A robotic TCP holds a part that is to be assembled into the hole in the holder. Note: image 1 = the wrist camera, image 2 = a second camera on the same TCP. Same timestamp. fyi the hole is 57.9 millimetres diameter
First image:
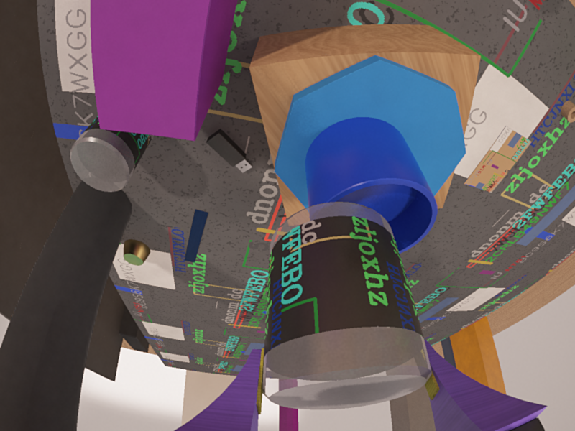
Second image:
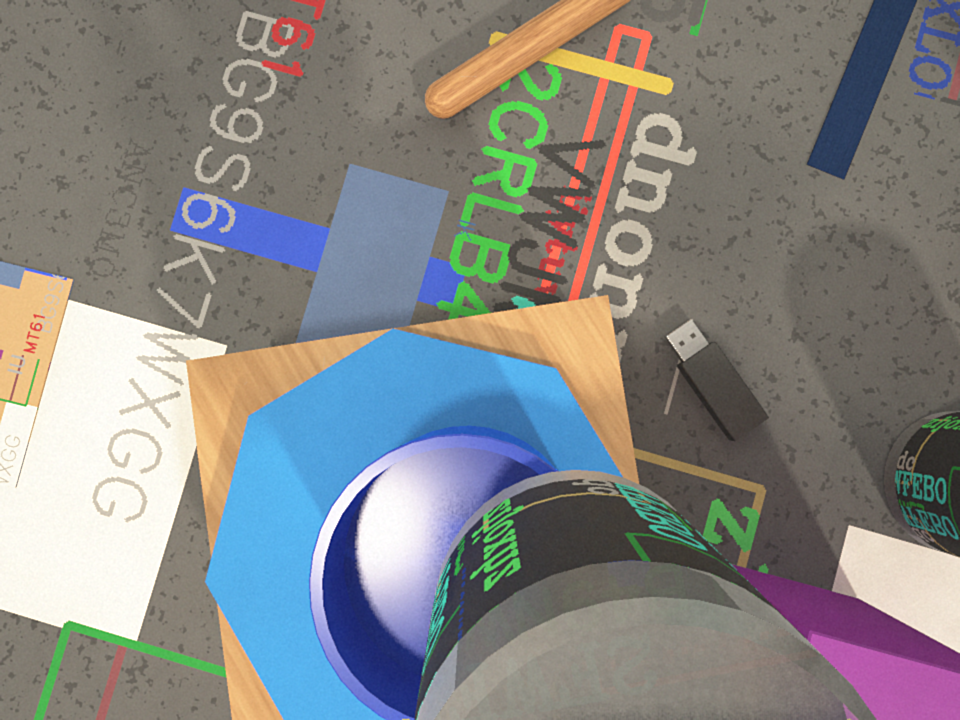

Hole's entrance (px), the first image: [376, 228]
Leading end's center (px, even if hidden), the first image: [331, 246]
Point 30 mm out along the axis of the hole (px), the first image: [389, 283]
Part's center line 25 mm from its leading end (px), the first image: [337, 294]
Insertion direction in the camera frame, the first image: [-0.02, -0.76, 0.65]
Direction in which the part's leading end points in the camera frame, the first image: [0.00, -0.67, 0.74]
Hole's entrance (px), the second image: [458, 585]
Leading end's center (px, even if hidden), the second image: [574, 605]
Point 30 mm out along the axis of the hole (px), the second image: [450, 631]
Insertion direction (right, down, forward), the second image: [0.02, 0.06, 1.00]
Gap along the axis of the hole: 10.7 mm
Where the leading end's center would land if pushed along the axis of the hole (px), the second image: [568, 591]
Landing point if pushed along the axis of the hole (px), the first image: [329, 227]

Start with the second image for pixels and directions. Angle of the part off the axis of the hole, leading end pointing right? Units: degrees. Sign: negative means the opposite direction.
-1

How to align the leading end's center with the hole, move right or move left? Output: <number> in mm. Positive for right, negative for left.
-23.1

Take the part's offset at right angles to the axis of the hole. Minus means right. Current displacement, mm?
-23.1 mm

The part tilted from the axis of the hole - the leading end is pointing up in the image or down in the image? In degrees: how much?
7 degrees up

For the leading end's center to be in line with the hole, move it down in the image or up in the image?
Up

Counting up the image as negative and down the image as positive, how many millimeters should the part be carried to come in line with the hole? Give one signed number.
-1.1 mm
